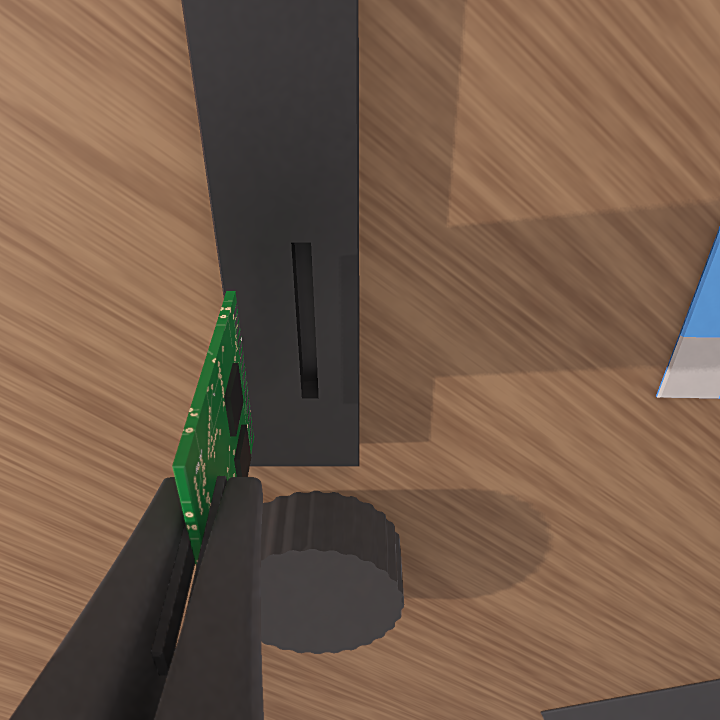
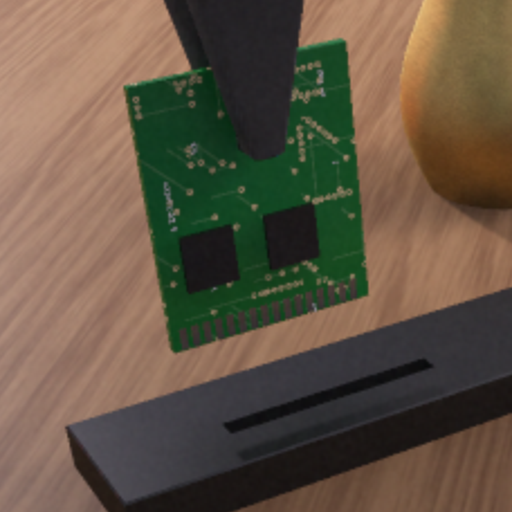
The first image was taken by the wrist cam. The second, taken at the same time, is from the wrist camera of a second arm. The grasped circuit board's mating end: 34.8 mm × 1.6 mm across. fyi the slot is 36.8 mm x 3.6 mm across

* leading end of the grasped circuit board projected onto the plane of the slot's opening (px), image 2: (278, 370)
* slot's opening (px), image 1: (306, 326)
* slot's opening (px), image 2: (331, 394)
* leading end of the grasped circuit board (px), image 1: (241, 369)
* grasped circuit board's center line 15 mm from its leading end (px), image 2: (261, 238)
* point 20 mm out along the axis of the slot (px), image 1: (298, 389)
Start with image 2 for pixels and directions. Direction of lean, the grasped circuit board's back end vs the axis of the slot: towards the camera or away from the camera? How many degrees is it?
0 degrees
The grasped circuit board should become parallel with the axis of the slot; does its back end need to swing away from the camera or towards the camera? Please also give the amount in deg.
0 degrees
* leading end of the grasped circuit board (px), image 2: (272, 322)
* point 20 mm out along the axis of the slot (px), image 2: (319, 283)
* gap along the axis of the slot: 9.0 mm
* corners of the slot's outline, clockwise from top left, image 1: (291, 242), (311, 242), (318, 398), (301, 398)
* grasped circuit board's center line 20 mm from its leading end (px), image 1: (224, 441)
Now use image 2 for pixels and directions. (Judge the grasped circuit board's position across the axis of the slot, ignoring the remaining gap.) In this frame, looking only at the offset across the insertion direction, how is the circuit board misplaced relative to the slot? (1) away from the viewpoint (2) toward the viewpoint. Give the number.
1
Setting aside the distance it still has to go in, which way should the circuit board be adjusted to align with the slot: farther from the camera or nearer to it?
Nearer
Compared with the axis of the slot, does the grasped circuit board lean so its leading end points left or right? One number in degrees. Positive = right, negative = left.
0
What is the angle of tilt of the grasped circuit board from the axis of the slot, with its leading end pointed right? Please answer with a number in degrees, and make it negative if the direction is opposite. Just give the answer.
0
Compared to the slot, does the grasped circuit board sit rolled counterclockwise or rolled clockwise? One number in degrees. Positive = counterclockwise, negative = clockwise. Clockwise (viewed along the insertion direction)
0
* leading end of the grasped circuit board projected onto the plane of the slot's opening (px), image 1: (247, 342)
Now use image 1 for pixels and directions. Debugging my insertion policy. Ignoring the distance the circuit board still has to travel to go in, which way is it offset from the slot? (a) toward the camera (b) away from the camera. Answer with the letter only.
b
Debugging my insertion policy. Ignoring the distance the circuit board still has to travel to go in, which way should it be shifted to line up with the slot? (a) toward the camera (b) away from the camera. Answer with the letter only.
a
